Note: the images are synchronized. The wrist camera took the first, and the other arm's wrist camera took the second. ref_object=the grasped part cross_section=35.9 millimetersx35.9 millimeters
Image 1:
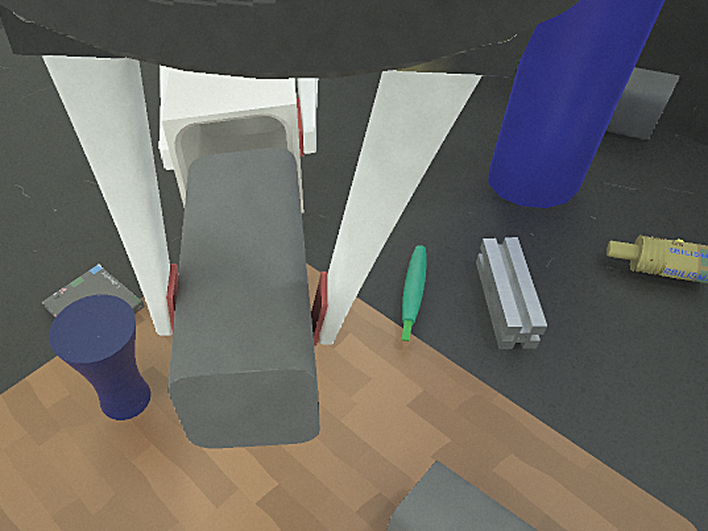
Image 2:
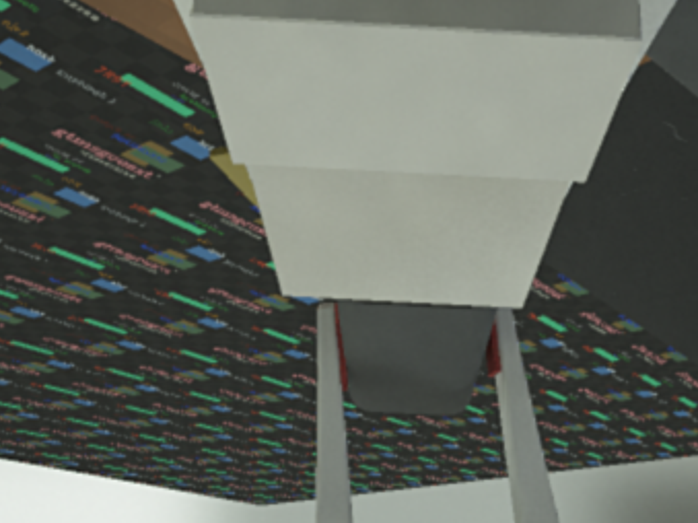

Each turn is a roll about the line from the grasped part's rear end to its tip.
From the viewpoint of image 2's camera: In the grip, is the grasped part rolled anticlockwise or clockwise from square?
Clockwise
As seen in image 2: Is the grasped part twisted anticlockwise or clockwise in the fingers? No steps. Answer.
Clockwise
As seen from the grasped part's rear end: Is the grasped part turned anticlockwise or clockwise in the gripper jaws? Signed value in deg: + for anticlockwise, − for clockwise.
+9
